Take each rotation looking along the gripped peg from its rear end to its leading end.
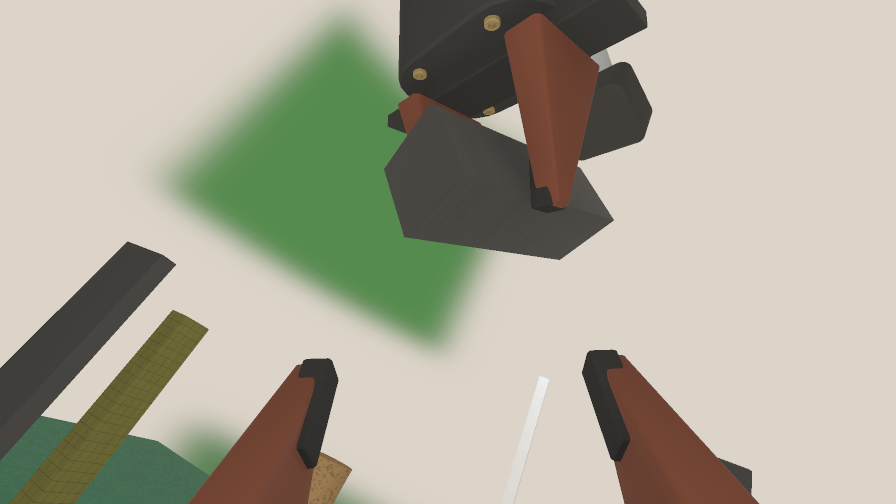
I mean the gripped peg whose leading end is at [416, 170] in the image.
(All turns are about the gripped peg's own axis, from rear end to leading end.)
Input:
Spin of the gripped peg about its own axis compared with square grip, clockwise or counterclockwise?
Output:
Clockwise
